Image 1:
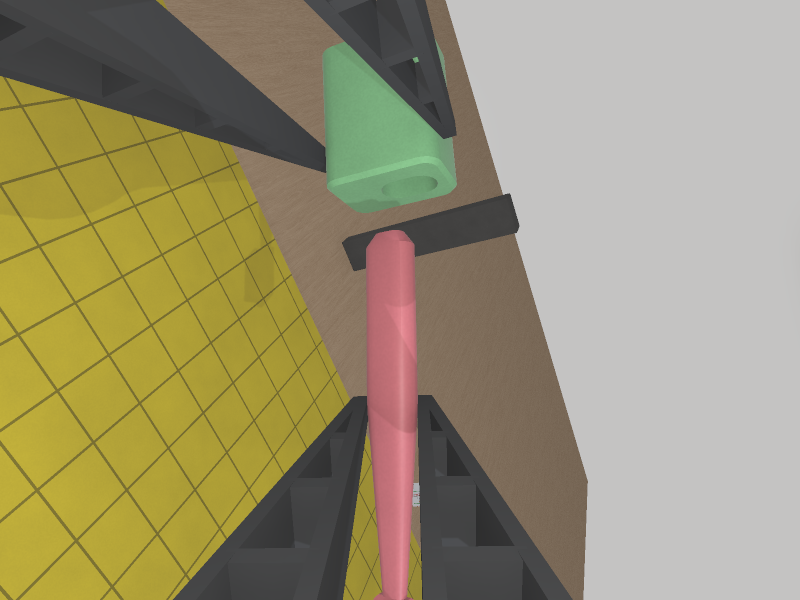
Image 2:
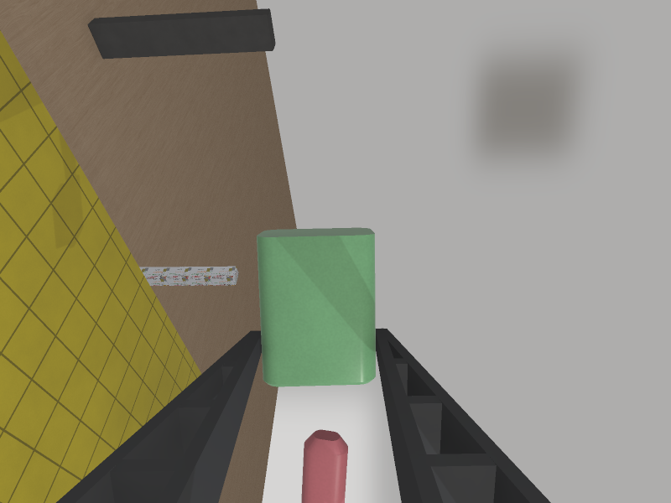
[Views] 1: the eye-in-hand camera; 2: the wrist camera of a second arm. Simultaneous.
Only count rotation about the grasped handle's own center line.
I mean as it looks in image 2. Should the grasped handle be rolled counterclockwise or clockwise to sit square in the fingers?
counterclockwise

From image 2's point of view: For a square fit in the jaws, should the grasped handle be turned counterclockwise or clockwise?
counterclockwise
